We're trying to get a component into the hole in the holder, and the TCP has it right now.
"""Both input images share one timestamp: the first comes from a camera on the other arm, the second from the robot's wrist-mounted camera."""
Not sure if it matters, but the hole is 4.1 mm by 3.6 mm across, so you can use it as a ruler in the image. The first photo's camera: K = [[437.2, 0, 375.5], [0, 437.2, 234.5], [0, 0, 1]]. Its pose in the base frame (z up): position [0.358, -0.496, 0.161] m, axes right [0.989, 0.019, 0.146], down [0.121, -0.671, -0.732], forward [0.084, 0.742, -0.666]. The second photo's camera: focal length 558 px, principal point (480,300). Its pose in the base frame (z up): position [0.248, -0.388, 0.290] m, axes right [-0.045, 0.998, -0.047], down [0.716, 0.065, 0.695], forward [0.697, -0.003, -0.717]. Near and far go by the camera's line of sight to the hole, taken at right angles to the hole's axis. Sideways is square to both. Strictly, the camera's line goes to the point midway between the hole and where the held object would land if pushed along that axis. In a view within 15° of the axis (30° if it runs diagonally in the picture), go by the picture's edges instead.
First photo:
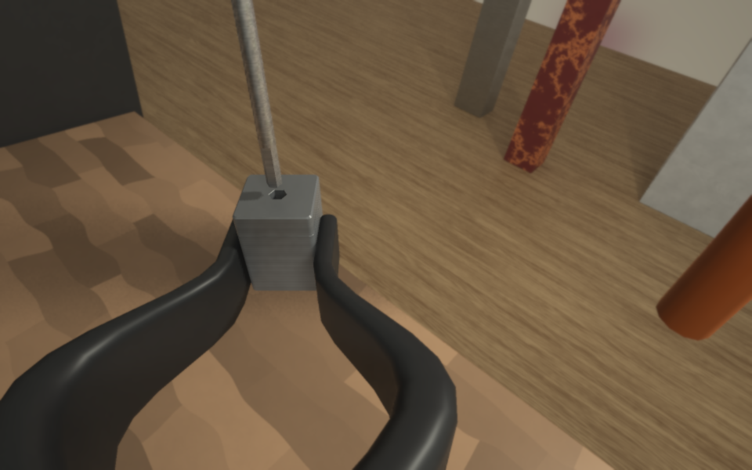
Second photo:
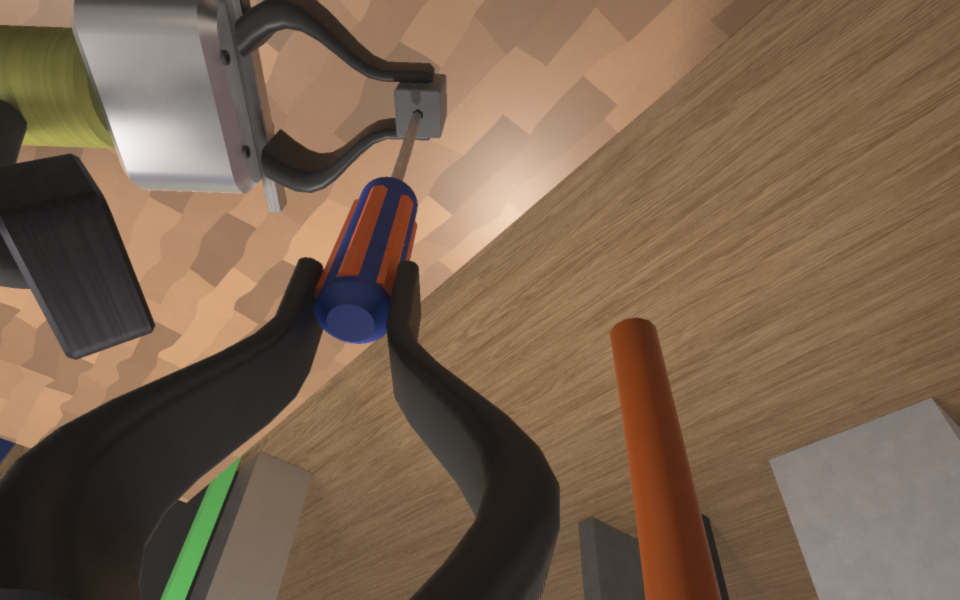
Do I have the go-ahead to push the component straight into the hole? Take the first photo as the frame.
Yes. It's lined up and straight, so slide it straight in.
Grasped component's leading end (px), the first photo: (274,184)
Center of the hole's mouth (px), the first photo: (277,194)
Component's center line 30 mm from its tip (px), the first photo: (249,45)
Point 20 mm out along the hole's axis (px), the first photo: (262,113)
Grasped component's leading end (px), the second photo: (416,116)
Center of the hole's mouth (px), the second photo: (417,114)
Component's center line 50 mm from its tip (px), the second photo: (399,171)
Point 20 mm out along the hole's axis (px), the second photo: (410,133)
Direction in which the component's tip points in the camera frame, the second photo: [0.01, -0.58, 0.81]
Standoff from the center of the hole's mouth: 2.9 mm
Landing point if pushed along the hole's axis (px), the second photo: (417,114)
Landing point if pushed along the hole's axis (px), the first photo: (276,194)
